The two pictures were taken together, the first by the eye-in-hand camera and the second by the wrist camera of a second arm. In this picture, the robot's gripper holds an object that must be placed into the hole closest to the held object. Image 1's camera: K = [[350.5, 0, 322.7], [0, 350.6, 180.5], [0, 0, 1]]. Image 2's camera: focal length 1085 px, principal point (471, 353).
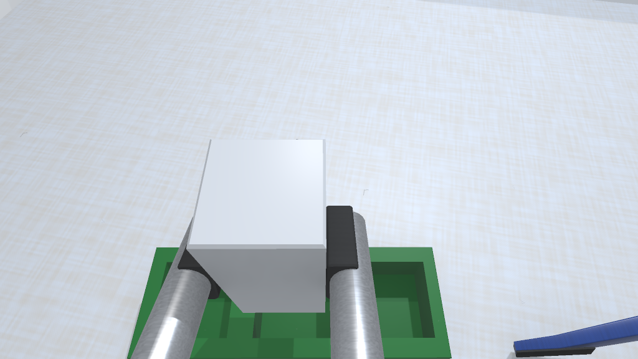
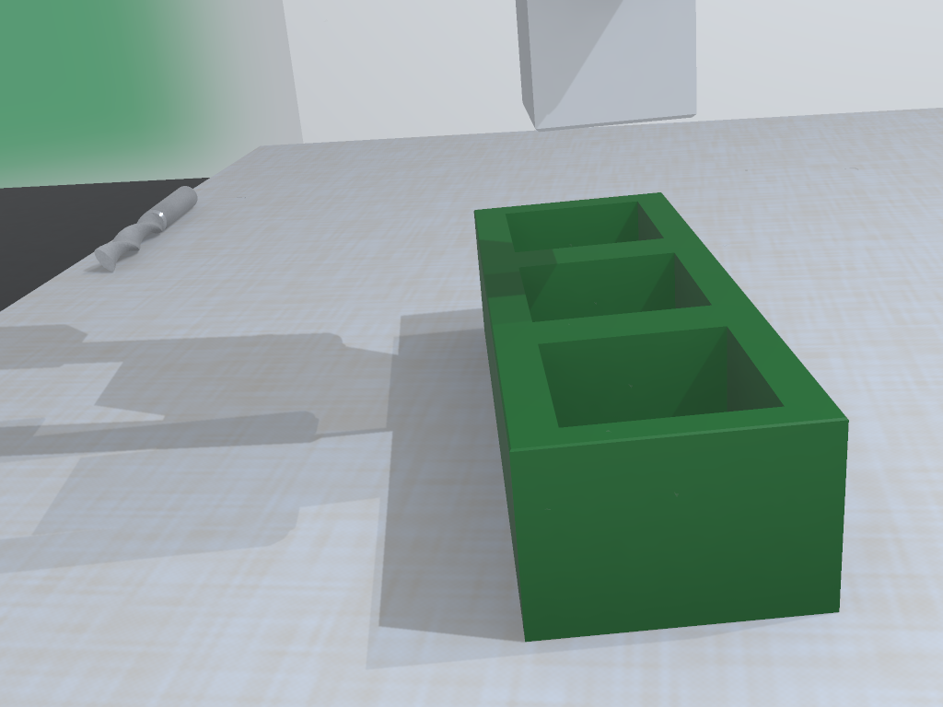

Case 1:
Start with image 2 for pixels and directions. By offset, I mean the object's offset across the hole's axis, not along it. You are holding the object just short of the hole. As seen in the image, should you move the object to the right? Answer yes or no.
No
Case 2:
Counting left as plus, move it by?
1 mm
